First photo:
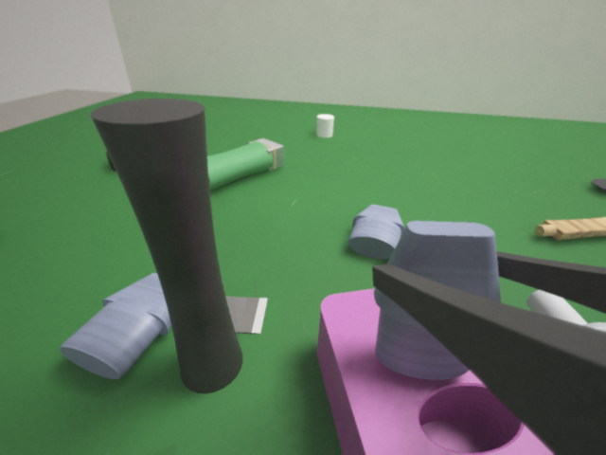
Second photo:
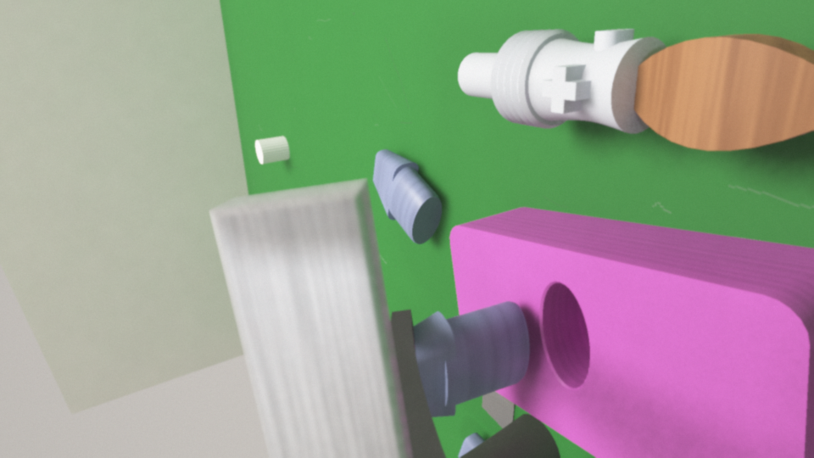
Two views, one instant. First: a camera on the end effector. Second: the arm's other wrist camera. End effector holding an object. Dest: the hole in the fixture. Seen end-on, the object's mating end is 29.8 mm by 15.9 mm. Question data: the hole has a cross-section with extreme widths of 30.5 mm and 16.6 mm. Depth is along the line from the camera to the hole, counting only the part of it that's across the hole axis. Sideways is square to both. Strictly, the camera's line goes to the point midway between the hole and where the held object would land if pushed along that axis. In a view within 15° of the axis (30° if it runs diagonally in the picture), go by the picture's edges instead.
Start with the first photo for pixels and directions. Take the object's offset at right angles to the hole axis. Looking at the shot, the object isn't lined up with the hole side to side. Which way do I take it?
Right

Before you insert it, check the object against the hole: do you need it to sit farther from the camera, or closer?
Closer

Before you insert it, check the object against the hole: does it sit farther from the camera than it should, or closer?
Farther

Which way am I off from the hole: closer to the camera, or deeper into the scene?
Deeper into the scene.

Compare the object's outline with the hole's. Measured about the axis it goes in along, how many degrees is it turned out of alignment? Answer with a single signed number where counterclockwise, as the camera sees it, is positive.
-17 degrees

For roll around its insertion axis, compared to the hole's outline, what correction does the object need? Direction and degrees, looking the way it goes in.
Counterclockwise 17°

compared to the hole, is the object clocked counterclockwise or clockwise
clockwise

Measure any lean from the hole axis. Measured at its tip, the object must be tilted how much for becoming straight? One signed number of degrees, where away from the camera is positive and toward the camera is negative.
+5°

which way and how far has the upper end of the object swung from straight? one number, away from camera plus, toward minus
+5°

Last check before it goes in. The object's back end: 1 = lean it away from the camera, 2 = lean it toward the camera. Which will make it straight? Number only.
2

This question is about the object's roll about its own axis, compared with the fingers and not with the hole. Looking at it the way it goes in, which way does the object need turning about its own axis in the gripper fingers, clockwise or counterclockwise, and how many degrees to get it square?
17° counterclockwise

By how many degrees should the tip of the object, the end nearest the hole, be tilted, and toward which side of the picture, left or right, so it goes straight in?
8° to the left
